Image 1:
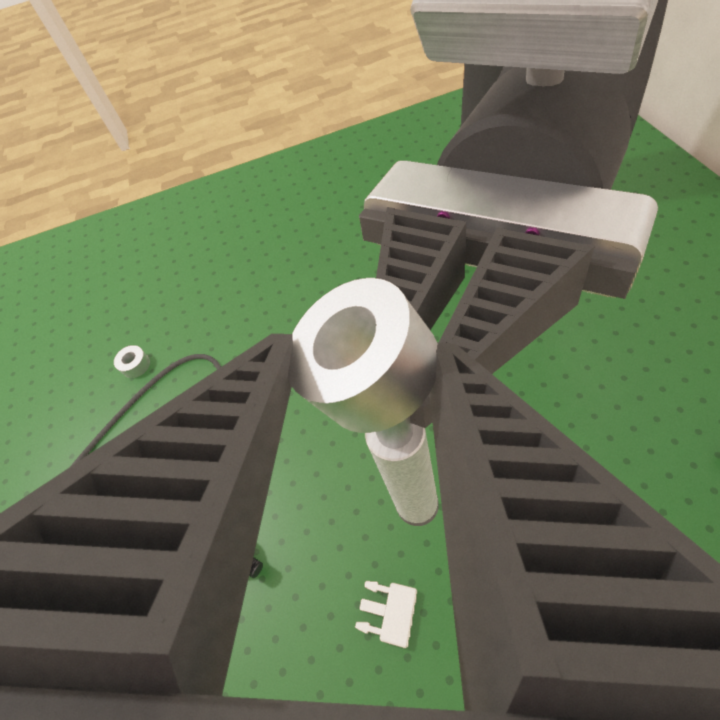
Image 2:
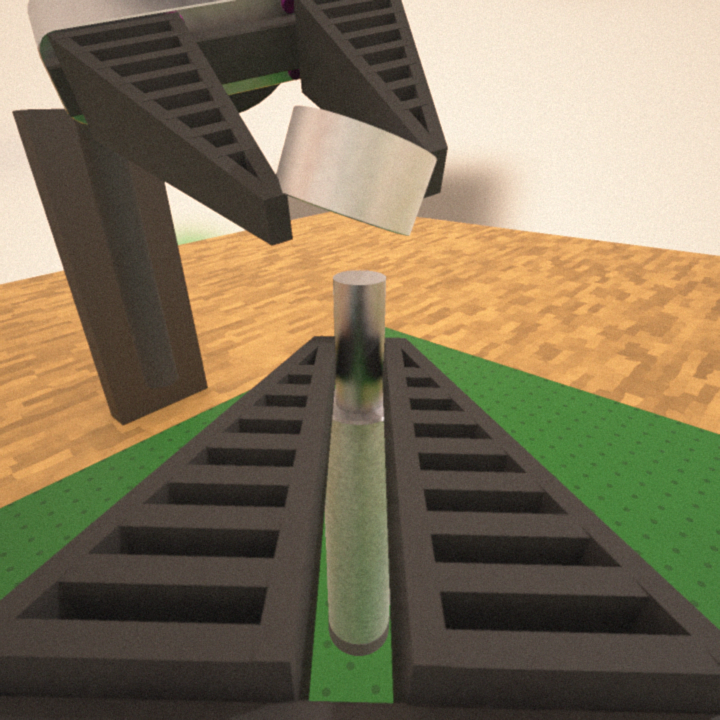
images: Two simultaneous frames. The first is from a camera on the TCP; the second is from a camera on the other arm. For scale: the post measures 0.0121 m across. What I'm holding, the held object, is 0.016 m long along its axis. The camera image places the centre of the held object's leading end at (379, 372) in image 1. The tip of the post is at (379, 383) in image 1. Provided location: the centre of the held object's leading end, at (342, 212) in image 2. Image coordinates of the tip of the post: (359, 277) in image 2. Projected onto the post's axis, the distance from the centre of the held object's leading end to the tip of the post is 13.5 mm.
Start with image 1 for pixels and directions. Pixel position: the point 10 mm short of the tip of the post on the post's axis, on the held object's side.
(373, 364)
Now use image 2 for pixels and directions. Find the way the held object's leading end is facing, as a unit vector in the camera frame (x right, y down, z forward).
[-0.32, 0.90, 0.30]
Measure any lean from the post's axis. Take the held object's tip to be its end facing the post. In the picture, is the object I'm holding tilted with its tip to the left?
Yes
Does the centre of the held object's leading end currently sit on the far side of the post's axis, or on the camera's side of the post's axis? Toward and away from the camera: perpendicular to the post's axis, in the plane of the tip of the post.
far side
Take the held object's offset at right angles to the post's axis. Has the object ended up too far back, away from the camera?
Yes
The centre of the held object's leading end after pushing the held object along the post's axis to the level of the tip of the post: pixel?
(342, 273)
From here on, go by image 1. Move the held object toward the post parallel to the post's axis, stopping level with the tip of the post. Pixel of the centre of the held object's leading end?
(387, 398)
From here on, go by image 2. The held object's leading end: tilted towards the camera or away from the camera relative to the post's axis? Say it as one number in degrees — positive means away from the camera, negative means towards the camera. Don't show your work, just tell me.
-7
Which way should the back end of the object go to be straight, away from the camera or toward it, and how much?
Toward the camera, 7 degrees.
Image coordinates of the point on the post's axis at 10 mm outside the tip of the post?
(359, 232)
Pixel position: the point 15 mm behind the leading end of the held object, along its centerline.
(363, 142)
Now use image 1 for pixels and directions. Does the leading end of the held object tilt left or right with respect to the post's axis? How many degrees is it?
right, 19°
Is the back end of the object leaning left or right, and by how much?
Left, 19°
